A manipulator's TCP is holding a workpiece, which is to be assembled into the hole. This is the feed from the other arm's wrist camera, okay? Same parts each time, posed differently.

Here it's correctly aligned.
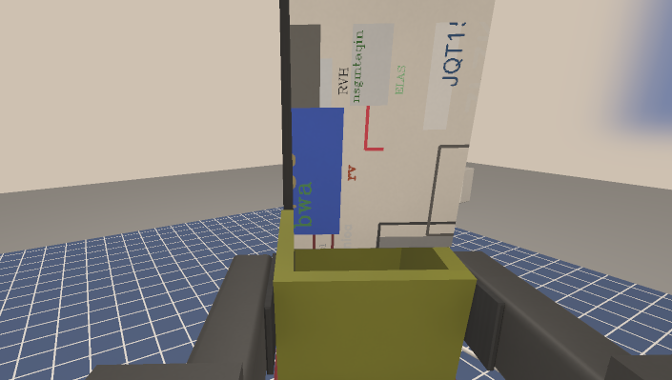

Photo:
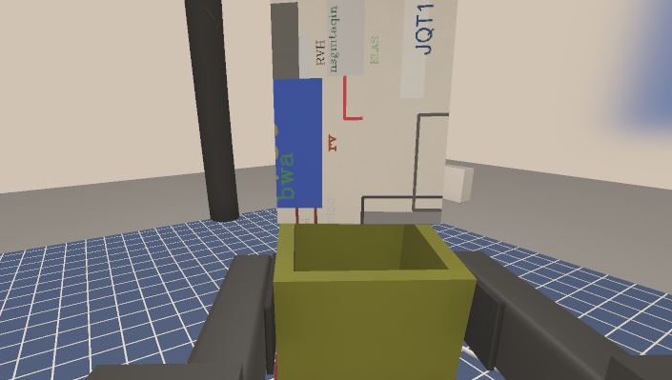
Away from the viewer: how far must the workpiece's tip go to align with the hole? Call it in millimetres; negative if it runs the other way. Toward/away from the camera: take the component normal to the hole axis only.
0.4
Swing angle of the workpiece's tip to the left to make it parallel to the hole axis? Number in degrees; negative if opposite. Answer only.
2
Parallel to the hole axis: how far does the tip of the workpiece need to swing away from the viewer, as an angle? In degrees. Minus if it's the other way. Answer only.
10
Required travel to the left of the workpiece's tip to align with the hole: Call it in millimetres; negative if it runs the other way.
-2.2

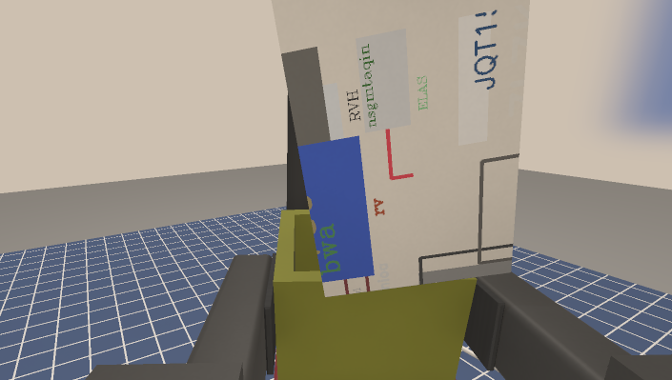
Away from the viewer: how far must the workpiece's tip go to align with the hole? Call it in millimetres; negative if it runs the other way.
13.4
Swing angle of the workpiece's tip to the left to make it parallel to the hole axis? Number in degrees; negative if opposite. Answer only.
9
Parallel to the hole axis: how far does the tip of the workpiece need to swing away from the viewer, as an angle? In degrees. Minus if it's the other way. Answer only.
-2
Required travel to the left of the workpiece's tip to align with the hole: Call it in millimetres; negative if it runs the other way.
11.2

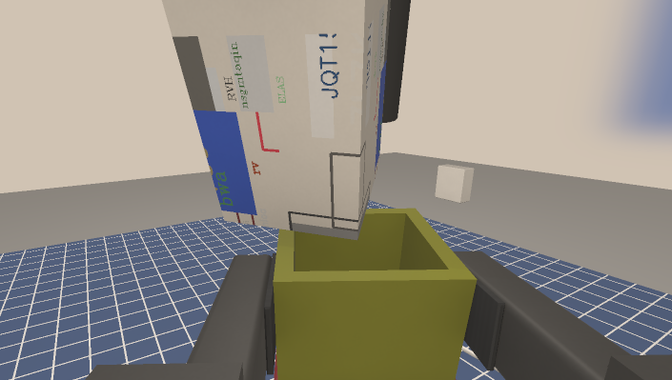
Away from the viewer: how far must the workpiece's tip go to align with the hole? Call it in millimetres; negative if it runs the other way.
-8.2
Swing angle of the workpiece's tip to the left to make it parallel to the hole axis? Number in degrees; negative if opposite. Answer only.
3
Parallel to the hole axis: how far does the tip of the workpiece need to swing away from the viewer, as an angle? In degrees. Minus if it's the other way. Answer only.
-17
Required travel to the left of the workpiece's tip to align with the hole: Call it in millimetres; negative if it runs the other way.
-17.6

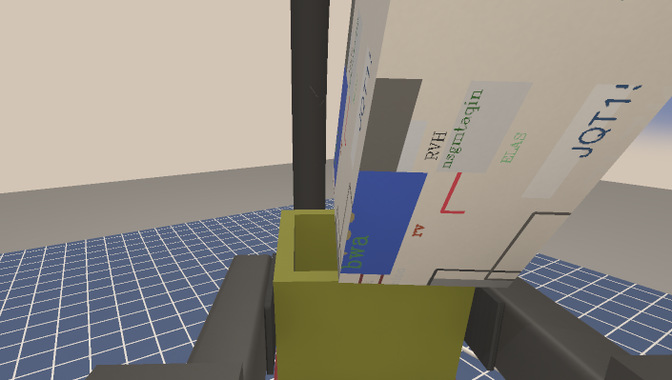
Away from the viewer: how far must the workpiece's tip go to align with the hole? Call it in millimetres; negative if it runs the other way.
8.4
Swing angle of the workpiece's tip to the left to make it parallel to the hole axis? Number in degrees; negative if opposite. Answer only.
-7
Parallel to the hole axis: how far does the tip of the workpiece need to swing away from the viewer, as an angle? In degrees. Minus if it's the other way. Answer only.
-24
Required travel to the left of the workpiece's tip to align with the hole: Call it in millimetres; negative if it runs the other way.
14.3
